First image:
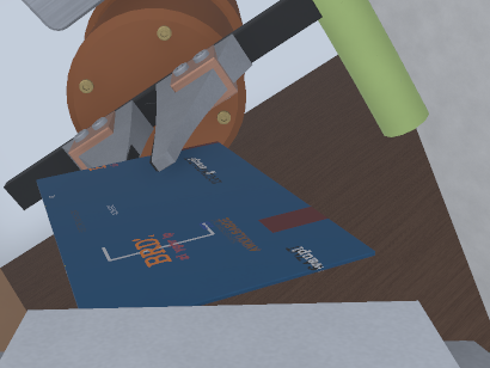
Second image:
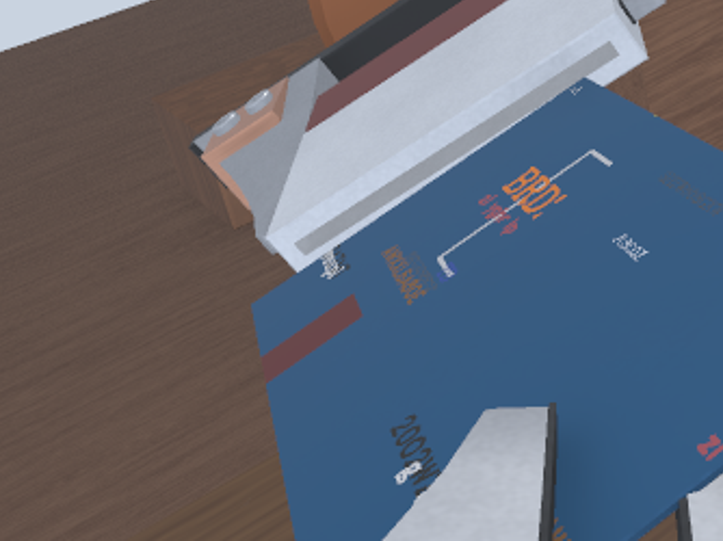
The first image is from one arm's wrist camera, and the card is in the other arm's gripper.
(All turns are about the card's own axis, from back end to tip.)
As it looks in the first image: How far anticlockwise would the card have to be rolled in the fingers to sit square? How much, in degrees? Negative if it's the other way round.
29

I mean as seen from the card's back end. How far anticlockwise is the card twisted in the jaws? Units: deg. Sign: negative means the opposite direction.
29

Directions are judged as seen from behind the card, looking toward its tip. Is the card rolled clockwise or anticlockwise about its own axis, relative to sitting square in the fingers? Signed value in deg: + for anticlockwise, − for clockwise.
29

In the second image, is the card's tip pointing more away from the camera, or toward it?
away

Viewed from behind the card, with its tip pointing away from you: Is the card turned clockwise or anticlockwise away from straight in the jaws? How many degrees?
29 degrees anticlockwise
